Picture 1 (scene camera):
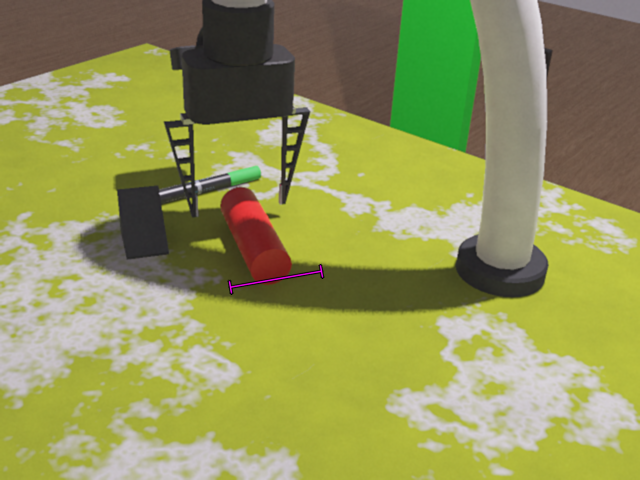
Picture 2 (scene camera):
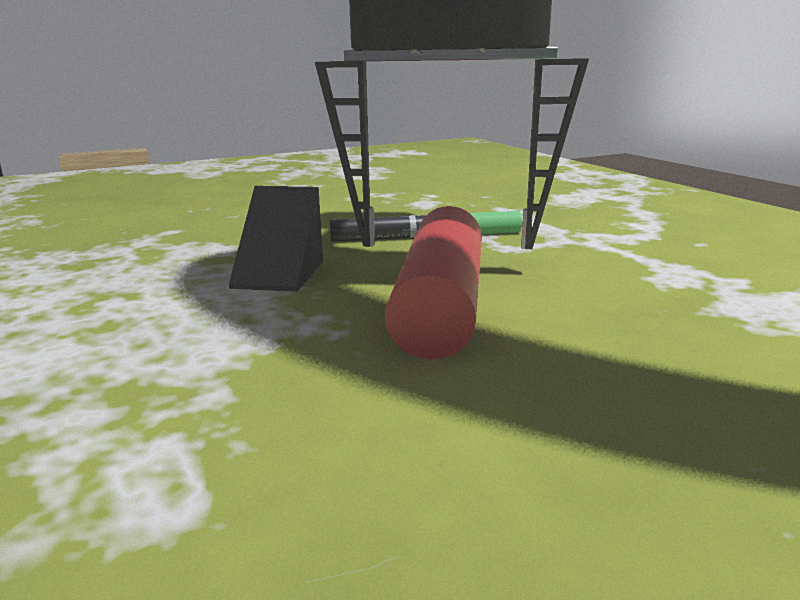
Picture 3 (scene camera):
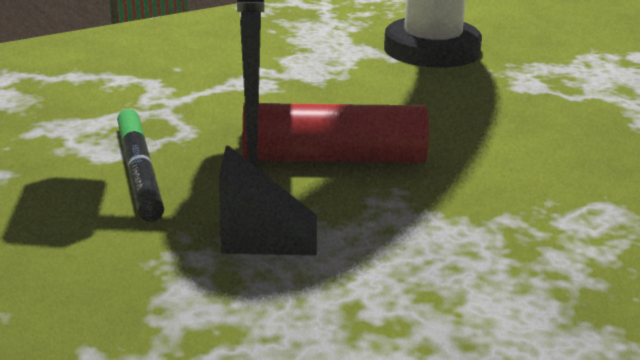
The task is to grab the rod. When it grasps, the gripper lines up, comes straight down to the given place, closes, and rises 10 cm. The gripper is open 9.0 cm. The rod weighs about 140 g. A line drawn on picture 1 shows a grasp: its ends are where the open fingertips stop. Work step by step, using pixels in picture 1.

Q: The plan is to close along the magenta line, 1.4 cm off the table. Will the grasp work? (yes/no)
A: Open fingertips: (230, 287) and (321, 271)
Way in: clear.
Between the pads: nothing. They close 0.9 cm to the side of it.
Answer: no
